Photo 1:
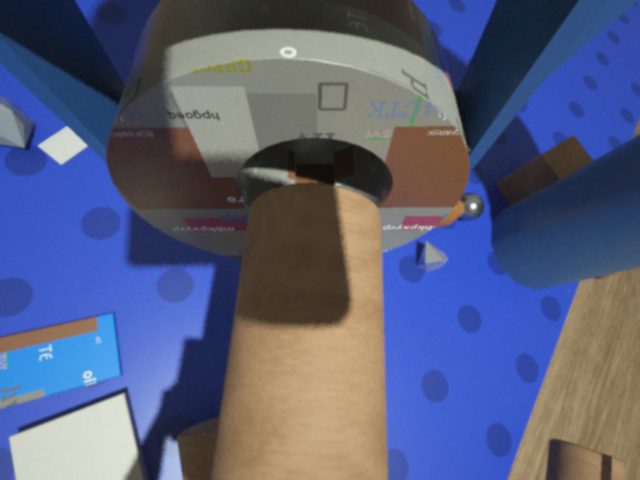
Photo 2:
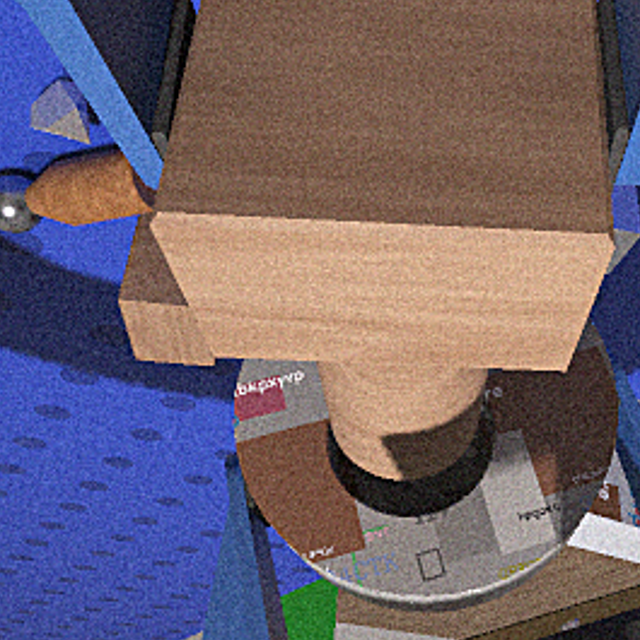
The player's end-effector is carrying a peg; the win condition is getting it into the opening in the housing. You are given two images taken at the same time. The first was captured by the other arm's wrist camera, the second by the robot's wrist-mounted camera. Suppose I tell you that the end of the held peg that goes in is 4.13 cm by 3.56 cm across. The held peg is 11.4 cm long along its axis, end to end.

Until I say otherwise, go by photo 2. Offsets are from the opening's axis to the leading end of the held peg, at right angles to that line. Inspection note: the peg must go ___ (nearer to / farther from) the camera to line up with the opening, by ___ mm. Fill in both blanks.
Nearer to, 4.1 mm
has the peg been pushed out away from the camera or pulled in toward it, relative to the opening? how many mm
pushed out away from the camera, 4.1 mm
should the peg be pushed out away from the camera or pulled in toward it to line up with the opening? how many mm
pulled in toward the camera, 4.1 mm
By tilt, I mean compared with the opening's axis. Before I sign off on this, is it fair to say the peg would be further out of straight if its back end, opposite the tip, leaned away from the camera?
Yes
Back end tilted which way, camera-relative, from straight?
Away from the camera.
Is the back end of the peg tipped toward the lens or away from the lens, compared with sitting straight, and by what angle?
Away from the lens, 2°
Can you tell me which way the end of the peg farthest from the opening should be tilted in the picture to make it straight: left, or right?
Left
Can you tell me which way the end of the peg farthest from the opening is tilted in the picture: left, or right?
Right
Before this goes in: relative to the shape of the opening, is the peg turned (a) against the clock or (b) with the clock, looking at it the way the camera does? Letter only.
b
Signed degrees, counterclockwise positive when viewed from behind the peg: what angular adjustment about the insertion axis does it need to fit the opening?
+17
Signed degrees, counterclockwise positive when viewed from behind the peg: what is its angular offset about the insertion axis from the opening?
-17
